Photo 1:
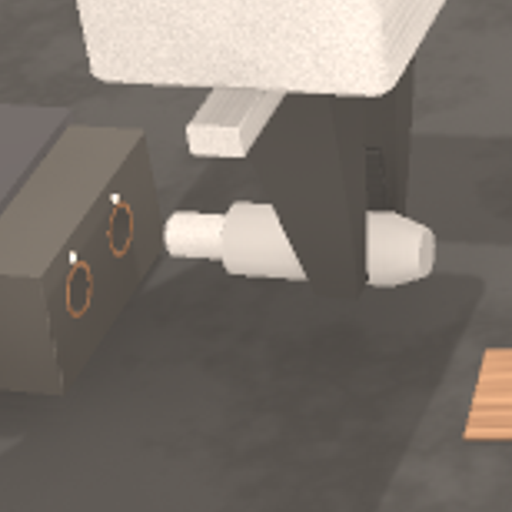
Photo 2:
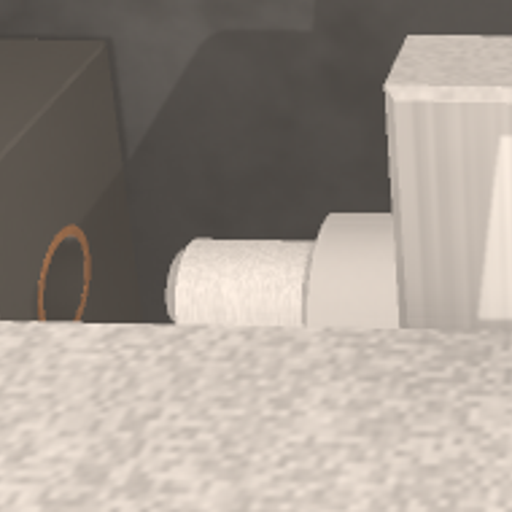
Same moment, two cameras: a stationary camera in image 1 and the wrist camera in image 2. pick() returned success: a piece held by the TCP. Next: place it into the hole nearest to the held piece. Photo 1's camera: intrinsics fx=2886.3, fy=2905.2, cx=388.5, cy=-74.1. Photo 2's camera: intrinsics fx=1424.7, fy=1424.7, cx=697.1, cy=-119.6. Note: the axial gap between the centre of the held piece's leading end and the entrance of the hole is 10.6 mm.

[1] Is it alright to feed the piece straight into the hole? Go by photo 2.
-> Yes. It's lined up and straight, so push it straight in.
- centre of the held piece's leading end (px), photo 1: [169, 233]
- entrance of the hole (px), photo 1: [120, 229]
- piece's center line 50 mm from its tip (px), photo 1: [409, 251]
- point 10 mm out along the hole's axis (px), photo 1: [166, 232]
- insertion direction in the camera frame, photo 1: [-0.94, -0.03, 0.34]
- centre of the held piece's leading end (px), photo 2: [178, 285]
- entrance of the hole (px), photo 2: [64, 284]
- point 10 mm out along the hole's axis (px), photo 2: [171, 286]
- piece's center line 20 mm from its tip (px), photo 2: [392, 289]
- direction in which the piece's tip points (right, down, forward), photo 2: [-1.00, -0.02, 0.00]
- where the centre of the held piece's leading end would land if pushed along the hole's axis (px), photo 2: [65, 283]
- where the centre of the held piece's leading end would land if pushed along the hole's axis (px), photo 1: [120, 229]
